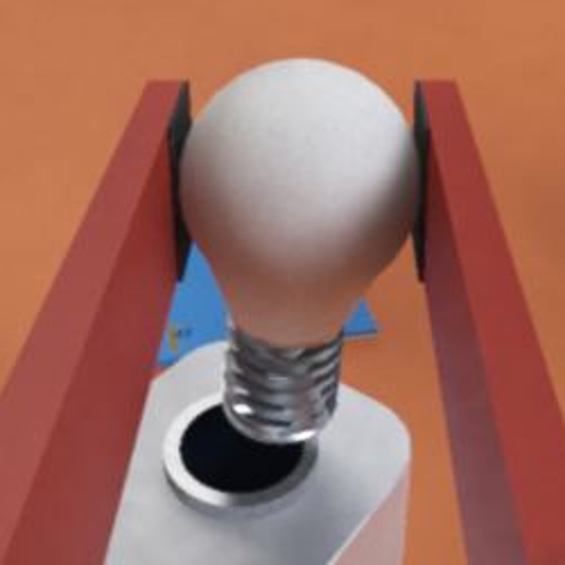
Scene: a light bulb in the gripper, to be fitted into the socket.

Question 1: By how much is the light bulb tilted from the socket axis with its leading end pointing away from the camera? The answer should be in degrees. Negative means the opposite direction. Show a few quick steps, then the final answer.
If it were straight, the light bulb would be seen about 48° from end-on
It's seen about 49° from end-on
Its tail end leans 49 - 48 = 1° away from the camera, so its leading end points towards the camera
=> -1

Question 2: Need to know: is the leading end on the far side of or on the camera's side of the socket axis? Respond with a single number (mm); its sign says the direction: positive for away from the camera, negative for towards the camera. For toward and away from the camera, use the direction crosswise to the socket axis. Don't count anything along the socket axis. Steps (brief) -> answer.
Leading end at x=278, y=403, socket at x=242, y=443
Gap along the axis ≈ 6.3 mm
Pushed straight in, it lands at x=277, y=438
Its miss has a component of 5.0 px away from the camera
Scale that way ≈ 5.16 px/mm
Offset = 5.0 / 5.16 = 1.0 mm
=> +1.0

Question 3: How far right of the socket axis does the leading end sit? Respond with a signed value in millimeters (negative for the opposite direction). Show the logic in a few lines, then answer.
Leading end at x=278, y=403, socket at x=242, y=443
Gap along the axis ≈ 6.3 mm
Pushed straight in, it lands at x=277, y=438
Its miss has a component of 35.6 px right
Scale that way ≈ 6.85 px/mm
Offset = 35.6 / 6.85 = 5.2 mm
=> +5.2

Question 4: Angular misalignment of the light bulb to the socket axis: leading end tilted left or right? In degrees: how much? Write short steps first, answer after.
Leading end at x=278, y=403
50 mm back along its center line: x=309, y=86
If it were straight, that would be at x=285, y=86
The difference has a component of 24.0 px right
At about 7.87 px/mm, that's 24.0 / 7.87 = 3.0 mm
Its tail end leans asin(3.0 / 50) = 3° that way, so its leading end points left
=> left, 3 degrees

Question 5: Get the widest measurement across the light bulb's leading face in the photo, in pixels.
106 px

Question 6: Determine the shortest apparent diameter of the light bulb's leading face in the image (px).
75 px

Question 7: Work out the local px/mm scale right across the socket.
6.9
